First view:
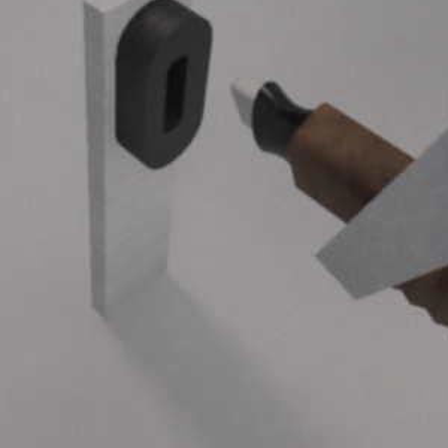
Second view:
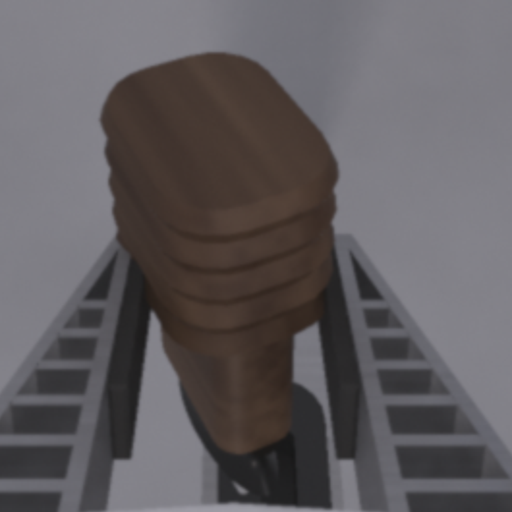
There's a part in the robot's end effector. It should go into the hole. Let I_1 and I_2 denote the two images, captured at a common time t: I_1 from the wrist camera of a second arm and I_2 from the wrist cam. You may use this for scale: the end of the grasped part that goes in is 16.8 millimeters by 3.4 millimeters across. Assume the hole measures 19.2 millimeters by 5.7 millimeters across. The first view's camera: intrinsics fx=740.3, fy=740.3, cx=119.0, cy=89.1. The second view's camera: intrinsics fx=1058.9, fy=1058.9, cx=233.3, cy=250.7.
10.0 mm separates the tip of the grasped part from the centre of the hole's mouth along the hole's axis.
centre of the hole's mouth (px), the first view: (175, 96)
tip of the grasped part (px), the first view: (241, 99)
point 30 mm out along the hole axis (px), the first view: (297, 183)
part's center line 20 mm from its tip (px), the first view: (326, 158)
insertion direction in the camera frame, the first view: [-0.68, -0.50, 0.54]
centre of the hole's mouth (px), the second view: (278, 480)
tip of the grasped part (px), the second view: (227, 450)
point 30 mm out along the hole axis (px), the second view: (284, 362)
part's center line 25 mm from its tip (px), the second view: (223, 340)
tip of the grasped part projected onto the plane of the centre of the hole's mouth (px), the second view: (228, 486)
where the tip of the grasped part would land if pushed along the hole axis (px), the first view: (203, 74)
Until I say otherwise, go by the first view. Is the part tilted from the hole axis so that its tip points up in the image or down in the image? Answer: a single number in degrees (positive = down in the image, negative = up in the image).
-1
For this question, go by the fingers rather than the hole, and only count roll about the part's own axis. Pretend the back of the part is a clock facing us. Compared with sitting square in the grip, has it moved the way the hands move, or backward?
It has moved backward, 25°.
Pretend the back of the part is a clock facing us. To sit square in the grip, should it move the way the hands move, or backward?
It should move the way the hands move, 25°.
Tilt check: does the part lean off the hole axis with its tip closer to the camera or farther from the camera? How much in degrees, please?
2° closer
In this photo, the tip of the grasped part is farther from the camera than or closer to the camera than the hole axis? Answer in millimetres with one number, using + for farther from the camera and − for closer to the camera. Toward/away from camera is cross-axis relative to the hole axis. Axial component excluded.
4.4
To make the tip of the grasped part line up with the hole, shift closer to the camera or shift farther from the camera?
closer
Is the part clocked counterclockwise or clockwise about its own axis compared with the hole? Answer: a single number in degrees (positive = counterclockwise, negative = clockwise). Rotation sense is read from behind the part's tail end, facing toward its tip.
25
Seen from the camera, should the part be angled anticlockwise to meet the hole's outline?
No
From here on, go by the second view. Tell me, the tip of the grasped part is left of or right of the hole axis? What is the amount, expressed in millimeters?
8.0 mm left
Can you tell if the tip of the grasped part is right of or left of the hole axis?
left
